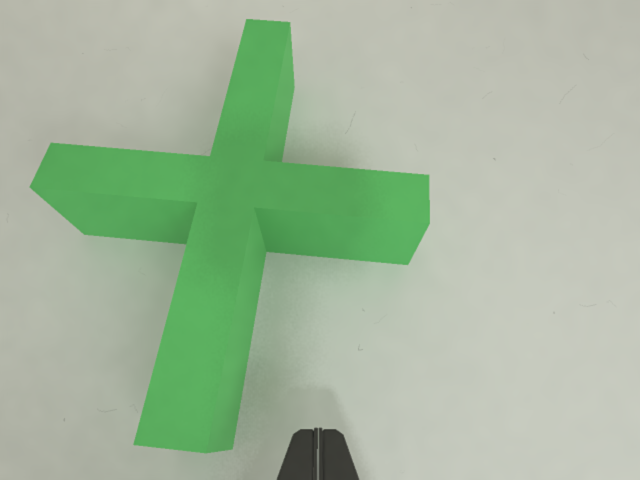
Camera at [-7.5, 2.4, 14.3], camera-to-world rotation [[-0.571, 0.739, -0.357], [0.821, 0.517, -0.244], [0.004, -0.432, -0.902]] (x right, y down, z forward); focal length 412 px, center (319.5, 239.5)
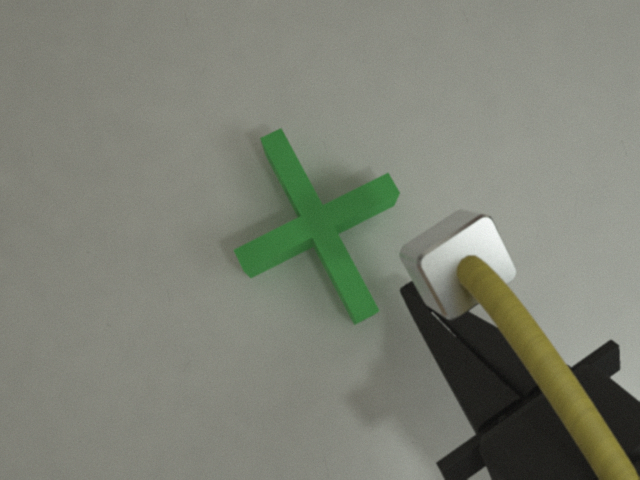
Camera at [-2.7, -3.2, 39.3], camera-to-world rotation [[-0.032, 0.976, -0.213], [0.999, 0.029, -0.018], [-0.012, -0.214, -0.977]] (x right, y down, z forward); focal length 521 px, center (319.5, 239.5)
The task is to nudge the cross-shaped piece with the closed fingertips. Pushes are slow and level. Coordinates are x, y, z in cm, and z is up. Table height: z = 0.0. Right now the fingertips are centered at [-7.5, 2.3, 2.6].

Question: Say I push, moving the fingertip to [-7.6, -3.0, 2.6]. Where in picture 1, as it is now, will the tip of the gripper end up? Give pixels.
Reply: [168, 315]

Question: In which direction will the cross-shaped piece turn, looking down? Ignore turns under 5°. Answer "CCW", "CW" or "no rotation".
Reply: CW

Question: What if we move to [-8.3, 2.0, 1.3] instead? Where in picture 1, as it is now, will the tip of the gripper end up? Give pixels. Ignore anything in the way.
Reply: [324, 405]

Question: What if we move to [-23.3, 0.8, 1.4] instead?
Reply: [500, 79]

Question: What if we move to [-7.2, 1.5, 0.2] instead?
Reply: [291, 427]

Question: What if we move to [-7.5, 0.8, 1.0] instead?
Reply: [275, 403]
